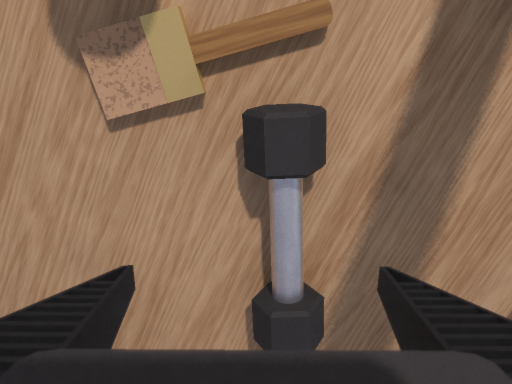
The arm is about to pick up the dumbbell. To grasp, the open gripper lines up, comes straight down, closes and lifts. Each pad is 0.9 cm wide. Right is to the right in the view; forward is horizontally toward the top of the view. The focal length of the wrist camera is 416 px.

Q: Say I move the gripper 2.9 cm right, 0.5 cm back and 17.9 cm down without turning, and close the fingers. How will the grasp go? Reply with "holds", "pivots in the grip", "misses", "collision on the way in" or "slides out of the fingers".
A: pivots in the grip

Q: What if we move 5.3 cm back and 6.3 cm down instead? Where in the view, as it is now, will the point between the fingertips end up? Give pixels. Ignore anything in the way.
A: [256, 306]

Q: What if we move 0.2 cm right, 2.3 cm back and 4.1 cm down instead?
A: [260, 275]

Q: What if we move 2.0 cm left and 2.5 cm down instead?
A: [203, 244]

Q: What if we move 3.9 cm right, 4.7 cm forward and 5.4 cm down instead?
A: [350, 111]
